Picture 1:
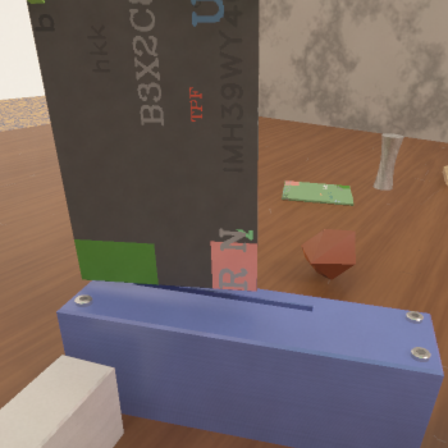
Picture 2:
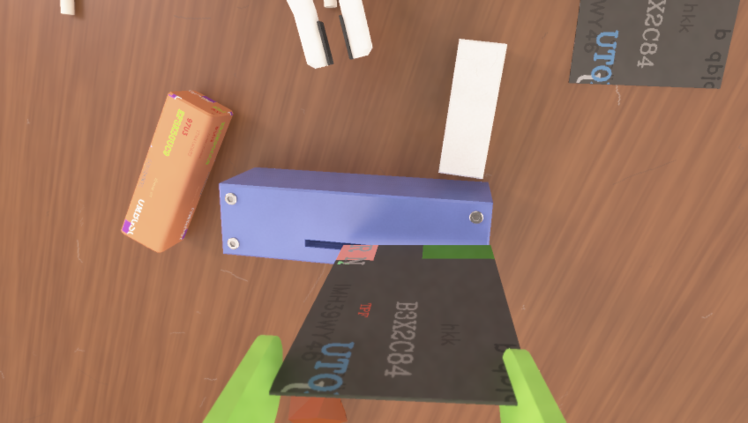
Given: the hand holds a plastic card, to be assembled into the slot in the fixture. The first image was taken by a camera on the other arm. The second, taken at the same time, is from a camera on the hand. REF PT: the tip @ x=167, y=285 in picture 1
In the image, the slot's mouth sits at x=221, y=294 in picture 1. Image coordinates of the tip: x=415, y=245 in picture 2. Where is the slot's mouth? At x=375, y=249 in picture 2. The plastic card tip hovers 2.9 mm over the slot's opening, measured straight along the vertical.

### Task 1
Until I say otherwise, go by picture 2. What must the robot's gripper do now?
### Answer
Swing the plastic card's back end 3° to the left, pivoting on its tip. Roll it 4° clockwise, as seen from its back end. Shift the plastic card 13.6 mm to the left and 8.5 mm away from the viewer. Then guide it straight in.
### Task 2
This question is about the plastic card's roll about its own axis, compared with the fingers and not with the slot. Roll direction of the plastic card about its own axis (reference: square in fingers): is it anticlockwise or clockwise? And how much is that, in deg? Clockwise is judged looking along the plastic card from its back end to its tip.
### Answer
4° anticlockwise
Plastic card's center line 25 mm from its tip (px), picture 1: x=159, y=203
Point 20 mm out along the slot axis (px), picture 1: x=222, y=233
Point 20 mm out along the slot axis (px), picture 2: x=365, y=269
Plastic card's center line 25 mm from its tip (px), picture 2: x=412, y=273
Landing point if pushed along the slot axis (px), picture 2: x=416, y=243
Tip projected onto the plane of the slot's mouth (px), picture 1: x=168, y=293
